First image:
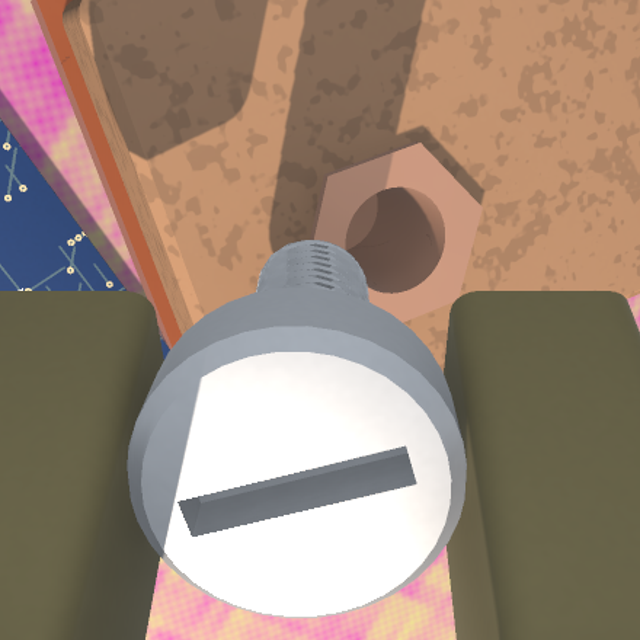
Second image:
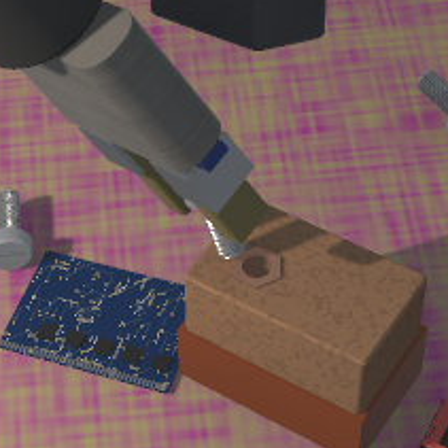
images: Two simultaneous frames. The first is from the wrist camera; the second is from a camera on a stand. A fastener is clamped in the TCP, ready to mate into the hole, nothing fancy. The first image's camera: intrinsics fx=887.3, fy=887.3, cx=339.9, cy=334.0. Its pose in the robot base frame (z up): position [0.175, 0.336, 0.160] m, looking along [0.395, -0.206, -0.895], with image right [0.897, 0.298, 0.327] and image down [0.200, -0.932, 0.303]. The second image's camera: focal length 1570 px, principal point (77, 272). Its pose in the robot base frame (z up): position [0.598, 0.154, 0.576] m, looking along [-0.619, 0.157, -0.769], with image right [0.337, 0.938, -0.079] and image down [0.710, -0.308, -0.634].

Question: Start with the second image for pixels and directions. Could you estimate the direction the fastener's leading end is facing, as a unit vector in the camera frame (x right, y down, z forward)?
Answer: [0.33, 0.75, 0.58]
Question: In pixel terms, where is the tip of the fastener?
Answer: (232, 249)
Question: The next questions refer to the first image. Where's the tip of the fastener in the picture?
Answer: (313, 291)
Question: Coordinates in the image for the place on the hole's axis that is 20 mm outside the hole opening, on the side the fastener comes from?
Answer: (479, 286)
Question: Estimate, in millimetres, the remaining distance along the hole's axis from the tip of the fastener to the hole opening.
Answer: 4.0 mm
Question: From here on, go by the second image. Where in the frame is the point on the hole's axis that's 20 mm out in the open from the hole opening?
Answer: (257, 235)
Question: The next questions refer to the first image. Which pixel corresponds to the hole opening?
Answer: (396, 241)
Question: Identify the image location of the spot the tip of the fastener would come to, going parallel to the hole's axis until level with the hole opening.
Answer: (302, 281)
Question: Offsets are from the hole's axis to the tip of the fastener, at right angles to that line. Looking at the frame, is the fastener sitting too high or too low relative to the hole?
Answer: Too low
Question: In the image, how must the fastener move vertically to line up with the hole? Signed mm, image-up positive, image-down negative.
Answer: +3.7 mm
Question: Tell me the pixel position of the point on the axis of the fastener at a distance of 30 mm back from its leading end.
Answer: (301, 428)
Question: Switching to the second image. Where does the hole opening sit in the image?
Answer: (256, 266)
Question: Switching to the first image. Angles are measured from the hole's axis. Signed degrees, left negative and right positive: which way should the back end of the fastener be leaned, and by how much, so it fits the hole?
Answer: +19°
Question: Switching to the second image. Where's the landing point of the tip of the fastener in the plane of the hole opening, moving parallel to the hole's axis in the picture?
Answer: (232, 255)
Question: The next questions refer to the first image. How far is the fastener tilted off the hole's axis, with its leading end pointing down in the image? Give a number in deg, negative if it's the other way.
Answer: -4
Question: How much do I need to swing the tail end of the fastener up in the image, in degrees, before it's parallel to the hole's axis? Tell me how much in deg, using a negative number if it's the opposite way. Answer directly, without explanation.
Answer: 4
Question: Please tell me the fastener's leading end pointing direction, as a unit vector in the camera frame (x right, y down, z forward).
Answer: [0.00, -0.39, 0.92]
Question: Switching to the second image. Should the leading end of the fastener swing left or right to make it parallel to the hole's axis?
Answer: left
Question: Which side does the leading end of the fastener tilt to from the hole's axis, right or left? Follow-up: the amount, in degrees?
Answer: right, 16°
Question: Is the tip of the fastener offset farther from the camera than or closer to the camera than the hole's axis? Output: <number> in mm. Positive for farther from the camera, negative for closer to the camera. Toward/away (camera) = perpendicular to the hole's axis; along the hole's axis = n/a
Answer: 5.7
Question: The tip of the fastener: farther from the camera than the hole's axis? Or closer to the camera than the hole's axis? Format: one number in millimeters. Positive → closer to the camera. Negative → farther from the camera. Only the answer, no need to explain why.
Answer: -5.7
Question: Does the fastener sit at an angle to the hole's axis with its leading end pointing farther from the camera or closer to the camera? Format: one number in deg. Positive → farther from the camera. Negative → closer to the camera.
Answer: -12
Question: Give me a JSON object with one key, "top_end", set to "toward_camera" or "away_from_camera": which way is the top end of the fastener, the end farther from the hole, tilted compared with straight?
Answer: {"top_end": "away_from_camera"}
